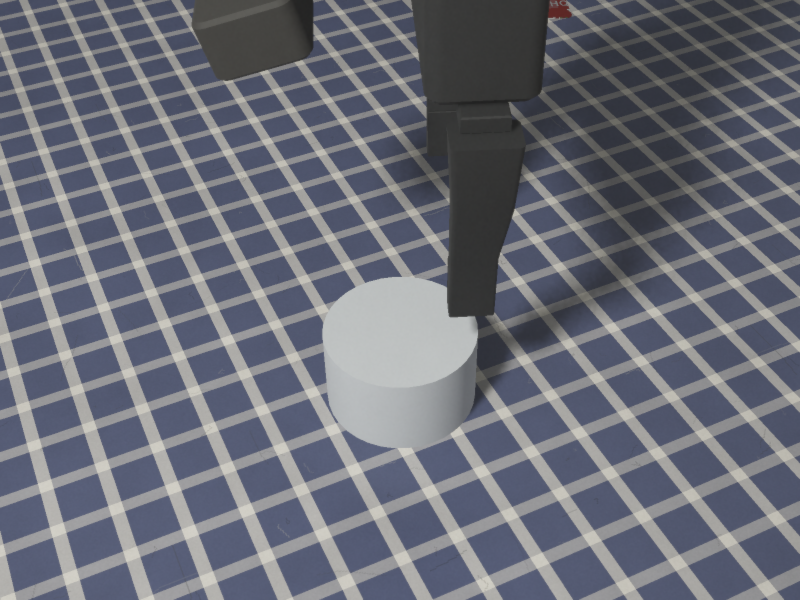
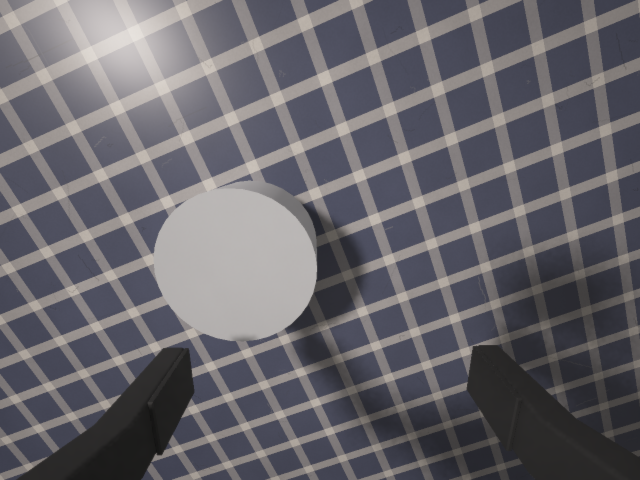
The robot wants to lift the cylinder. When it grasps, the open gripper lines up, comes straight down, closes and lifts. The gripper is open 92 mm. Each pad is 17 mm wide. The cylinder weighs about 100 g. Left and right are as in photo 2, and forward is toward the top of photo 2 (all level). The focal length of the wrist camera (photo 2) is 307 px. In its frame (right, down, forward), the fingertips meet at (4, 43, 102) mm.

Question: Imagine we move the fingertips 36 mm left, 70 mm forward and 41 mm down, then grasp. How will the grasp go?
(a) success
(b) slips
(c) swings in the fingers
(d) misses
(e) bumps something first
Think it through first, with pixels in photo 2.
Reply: Open fingertips: (122, 151) and (352, 151)
Their height above the table: 20 mm
Way in: clear.
Between the pads: nothing. They close 5 mm to the side of it.
Answer: d

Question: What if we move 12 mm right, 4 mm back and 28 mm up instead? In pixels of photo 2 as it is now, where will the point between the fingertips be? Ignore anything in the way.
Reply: (383, 456)

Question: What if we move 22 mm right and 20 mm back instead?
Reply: (392, 417)

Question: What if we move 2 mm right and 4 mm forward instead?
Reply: (337, 357)

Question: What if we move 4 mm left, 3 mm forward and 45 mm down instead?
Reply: (318, 299)

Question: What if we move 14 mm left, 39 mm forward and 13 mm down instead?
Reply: (290, 246)

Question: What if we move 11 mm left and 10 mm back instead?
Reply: (297, 394)
